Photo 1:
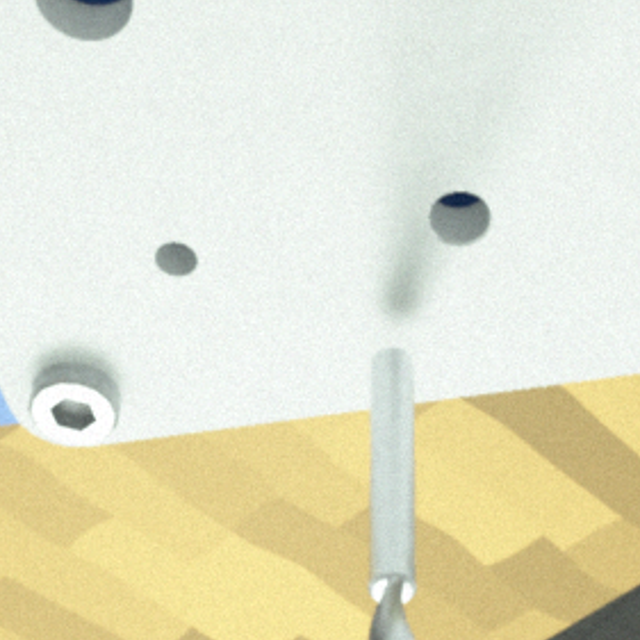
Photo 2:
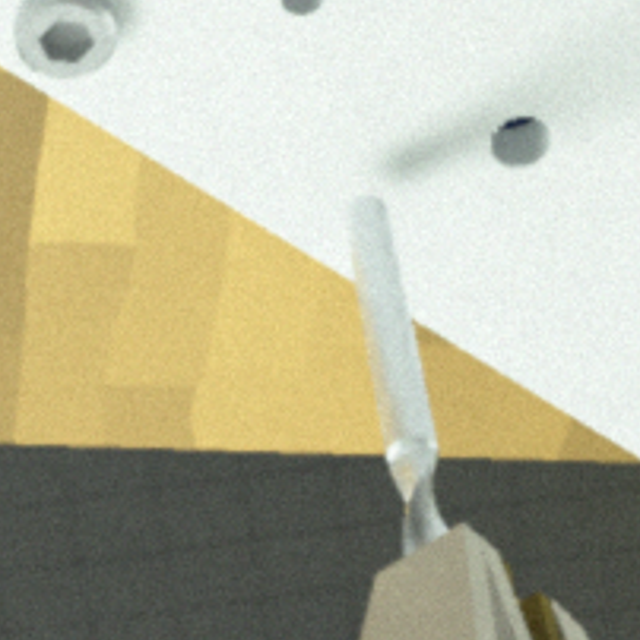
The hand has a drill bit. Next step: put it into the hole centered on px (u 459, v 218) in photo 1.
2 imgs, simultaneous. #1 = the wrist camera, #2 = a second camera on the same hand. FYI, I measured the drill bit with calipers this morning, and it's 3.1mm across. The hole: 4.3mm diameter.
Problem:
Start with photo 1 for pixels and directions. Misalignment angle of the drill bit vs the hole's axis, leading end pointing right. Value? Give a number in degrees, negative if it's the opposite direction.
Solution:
-0.1
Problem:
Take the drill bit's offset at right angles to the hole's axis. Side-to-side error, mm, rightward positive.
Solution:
-5.0 mm
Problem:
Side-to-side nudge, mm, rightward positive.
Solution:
5.0 mm
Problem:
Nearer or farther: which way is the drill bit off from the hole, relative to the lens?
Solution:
Farther
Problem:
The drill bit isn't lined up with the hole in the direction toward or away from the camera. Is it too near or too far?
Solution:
Too far
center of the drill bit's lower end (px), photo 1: (392, 361)
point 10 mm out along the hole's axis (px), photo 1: (463, 312)
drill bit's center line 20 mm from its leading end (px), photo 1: (392, 565)
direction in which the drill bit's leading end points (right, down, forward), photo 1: [-0.03, -0.77, 0.63]
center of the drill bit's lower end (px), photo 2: (365, 210)
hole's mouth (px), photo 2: (522, 142)
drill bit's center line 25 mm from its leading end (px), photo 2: (420, 493)
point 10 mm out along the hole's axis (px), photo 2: (550, 241)
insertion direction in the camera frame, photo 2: [-0.06, -0.48, 0.87]
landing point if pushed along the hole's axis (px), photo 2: (360, 183)
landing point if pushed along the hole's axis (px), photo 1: (392, 335)
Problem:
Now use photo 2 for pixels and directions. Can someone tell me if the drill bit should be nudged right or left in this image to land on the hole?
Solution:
It should be nudged right.
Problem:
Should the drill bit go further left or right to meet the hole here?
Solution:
right
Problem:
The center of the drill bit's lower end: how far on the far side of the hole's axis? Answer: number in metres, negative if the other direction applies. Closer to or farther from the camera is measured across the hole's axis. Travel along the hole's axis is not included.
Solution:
0.0004
